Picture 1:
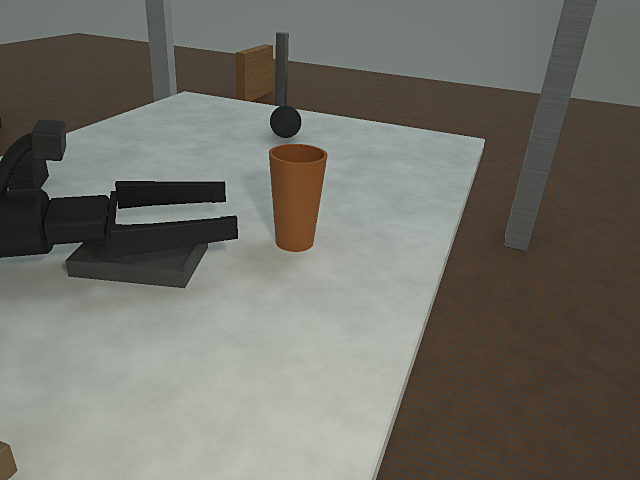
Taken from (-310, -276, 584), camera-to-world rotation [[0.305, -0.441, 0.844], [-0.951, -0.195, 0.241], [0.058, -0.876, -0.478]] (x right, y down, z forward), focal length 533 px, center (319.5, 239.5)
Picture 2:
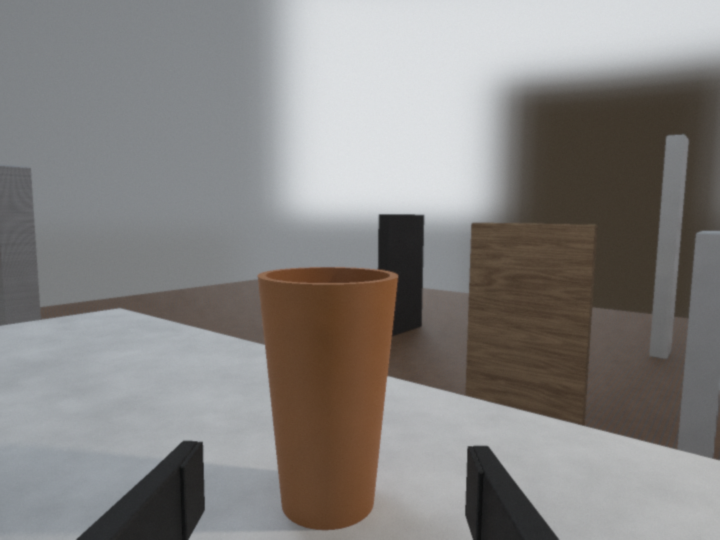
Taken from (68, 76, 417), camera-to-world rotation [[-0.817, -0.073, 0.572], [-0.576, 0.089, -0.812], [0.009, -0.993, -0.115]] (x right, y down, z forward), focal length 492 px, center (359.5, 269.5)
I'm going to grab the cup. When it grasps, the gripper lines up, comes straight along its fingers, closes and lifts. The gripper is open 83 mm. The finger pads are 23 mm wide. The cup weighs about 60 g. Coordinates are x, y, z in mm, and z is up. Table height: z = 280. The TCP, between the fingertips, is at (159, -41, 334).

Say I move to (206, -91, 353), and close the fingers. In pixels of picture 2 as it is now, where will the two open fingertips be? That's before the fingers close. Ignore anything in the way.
(229, 356) and (413, 358)

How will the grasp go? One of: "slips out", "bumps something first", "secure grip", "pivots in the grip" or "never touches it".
secure grip

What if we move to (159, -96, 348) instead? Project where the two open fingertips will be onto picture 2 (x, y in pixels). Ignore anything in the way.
(317, 384) and (522, 387)

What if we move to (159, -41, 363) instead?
(201, 386) and (469, 390)

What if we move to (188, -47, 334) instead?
(169, 442) and (397, 446)

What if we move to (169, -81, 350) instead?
(273, 383) and (485, 386)

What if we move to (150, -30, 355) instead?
(192, 433) and (484, 438)

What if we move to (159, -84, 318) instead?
(297, 467) and (509, 471)

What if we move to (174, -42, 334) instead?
(179, 460) and (425, 465)

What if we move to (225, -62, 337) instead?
(149, 400) and (341, 403)
